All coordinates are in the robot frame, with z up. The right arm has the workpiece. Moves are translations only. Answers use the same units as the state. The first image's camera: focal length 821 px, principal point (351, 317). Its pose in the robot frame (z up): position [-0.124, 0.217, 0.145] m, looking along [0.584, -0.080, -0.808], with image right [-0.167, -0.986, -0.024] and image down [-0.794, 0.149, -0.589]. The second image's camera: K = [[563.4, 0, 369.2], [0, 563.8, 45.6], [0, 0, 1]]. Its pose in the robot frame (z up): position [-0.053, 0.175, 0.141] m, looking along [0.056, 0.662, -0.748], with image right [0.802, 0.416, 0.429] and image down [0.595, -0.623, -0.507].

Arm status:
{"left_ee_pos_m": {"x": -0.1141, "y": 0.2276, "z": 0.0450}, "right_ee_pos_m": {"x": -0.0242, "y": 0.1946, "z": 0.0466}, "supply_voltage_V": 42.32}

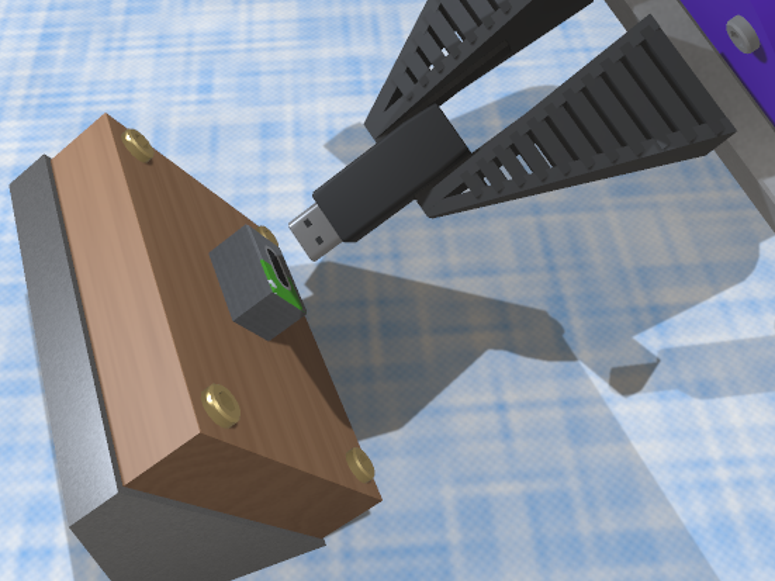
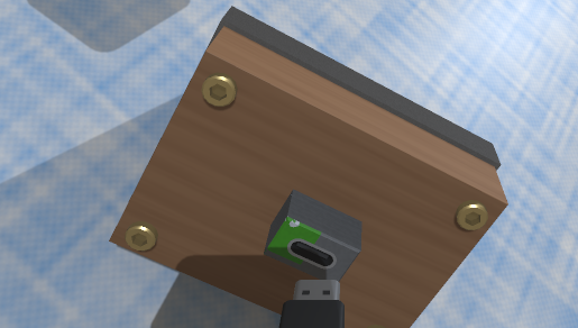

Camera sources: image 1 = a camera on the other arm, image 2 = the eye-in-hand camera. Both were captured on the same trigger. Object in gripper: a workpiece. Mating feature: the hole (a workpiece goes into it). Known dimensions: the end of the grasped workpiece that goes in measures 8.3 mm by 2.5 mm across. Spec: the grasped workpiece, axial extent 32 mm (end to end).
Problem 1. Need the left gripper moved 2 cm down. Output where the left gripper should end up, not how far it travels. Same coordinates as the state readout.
{"x": -0.1141, "y": 0.2276, "z": 0.0250}
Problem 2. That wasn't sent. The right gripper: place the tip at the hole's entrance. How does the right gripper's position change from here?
{"x": -0.0034, "y": 0.0046, "z": -0.0016}
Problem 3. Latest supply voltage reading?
42.32 V
